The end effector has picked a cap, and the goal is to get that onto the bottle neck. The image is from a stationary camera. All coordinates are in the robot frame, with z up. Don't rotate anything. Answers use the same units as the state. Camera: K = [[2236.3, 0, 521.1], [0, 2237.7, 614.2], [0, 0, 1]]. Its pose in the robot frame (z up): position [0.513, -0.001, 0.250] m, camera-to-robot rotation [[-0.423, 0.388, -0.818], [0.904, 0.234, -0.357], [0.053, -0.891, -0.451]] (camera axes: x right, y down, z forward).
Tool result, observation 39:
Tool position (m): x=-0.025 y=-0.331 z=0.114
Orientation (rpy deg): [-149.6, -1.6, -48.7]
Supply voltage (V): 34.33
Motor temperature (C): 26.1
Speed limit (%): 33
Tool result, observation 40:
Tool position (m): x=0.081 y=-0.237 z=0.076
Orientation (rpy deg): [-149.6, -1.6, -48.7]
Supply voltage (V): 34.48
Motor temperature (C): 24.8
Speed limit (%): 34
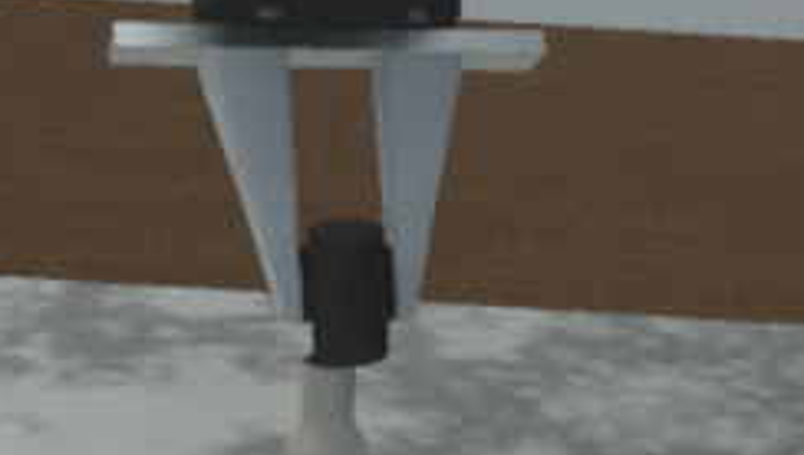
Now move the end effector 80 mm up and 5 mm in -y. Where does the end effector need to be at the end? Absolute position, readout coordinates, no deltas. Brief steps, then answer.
Now at x=0.081 y=-0.237 z=0.076
Move by x=0.000 y=-0.005 z=0.080
x: 0.081 + 0.000 = 0.081
y: -0.237 - 0.005 = -0.242
z: 0.076 + 0.080 = 0.156
=> x=0.081 y=-0.242 z=0.156
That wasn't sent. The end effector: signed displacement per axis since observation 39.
x=0.106 y=0.094 z=-0.038
